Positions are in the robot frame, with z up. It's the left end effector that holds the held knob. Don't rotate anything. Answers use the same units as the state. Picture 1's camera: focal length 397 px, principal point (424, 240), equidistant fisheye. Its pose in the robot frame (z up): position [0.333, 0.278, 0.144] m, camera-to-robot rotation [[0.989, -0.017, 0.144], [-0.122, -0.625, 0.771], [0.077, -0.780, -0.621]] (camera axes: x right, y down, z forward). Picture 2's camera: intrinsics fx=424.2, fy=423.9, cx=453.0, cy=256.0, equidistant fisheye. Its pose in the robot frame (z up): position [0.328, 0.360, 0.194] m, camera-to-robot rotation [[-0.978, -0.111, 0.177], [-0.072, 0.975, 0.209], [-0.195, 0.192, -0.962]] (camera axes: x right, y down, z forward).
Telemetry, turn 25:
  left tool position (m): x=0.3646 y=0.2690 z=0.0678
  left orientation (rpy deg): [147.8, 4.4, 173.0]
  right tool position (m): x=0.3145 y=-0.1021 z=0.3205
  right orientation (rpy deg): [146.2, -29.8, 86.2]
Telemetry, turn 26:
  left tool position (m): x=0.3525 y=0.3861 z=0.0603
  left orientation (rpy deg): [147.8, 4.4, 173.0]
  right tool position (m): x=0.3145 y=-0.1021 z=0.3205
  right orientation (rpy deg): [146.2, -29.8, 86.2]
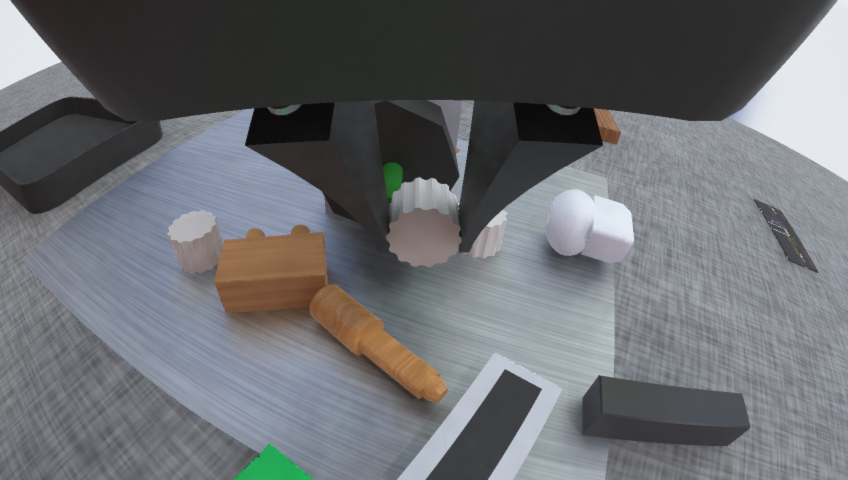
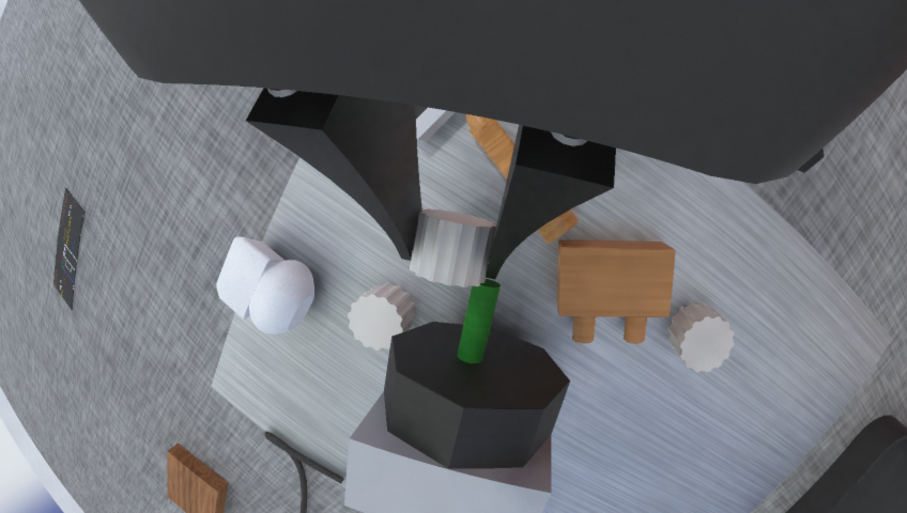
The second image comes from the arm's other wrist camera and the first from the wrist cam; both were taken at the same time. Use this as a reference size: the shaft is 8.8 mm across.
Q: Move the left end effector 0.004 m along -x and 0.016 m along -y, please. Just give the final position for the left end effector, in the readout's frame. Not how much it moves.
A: x=0.3485 y=0.3701 z=0.0603
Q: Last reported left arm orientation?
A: [147.8, 4.4, 173.0]
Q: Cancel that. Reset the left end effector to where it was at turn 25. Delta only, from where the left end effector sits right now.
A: x=0.0121 y=-0.1171 z=0.0075
